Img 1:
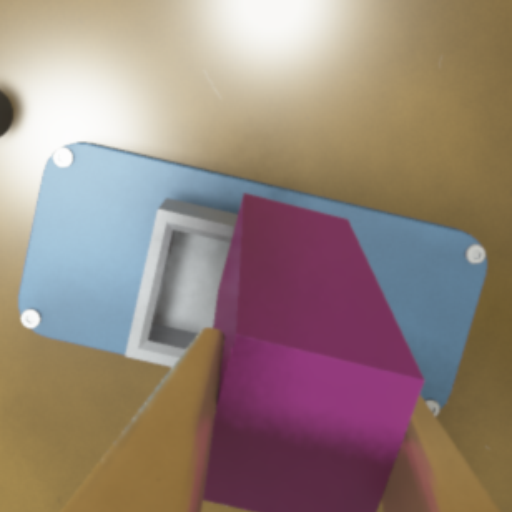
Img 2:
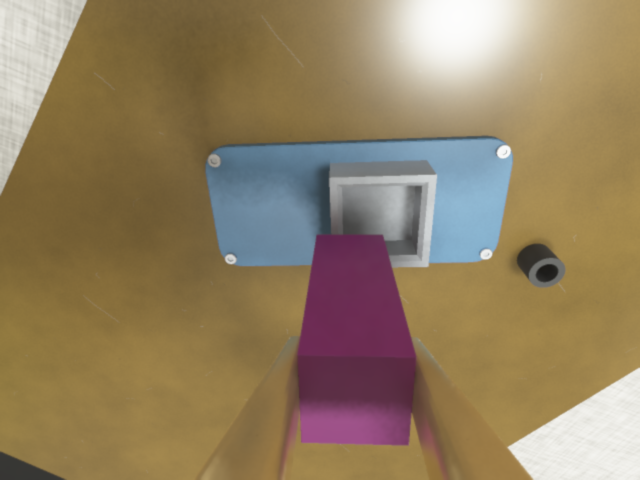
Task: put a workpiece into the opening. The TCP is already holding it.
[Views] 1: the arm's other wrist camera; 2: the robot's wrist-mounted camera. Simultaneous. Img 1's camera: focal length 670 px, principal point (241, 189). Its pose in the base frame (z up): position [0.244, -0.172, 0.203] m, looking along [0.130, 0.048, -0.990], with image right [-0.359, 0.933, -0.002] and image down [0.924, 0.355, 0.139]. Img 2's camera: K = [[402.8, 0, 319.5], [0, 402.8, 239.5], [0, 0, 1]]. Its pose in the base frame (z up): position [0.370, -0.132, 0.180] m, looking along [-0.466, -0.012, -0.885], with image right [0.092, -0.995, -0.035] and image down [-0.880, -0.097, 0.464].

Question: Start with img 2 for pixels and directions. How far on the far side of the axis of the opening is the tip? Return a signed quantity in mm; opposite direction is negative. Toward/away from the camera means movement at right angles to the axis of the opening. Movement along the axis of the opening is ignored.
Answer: 15

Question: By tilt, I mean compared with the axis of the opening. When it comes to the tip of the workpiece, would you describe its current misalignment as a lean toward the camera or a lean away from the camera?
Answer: Away

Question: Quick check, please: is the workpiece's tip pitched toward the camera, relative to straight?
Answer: No

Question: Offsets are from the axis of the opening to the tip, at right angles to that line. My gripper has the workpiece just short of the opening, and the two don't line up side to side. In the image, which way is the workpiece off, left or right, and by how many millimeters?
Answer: Left, 16 mm
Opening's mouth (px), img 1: (217, 301)
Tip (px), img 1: (281, 255)
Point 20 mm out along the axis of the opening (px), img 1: (214, 326)
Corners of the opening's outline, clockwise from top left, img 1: (172, 230), (289, 258), (260, 369), (146, 343)
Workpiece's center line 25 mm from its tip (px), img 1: (286, 292)
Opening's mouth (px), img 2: (381, 224)
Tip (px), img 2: (349, 264)
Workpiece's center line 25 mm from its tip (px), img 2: (350, 292)
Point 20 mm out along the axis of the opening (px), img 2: (386, 247)
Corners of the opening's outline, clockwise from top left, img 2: (342, 189), (423, 187), (417, 257), (343, 258)
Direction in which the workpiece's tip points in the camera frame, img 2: [0.05, -0.37, 0.93]
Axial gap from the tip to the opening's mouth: 3 mm
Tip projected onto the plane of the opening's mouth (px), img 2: (349, 260)
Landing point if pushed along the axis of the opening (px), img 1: (281, 252)

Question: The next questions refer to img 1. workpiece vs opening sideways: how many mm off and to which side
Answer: 18 mm, right

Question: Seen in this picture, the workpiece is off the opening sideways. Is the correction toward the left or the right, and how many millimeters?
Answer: Toward the left, 18 mm
